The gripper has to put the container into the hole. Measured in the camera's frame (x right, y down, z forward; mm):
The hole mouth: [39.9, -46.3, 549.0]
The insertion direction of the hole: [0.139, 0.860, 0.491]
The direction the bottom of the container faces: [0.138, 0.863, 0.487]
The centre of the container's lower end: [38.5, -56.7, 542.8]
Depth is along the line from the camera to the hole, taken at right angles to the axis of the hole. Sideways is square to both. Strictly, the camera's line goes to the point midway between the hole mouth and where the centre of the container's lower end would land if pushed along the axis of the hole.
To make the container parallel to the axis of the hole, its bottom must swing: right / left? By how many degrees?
0 degrees

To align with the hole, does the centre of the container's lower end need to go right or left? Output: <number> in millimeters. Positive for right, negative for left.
-0.2

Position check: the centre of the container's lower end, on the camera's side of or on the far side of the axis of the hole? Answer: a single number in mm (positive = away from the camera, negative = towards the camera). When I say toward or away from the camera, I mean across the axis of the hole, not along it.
-0.2

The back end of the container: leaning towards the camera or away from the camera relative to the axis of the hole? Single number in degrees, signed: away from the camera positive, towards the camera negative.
0
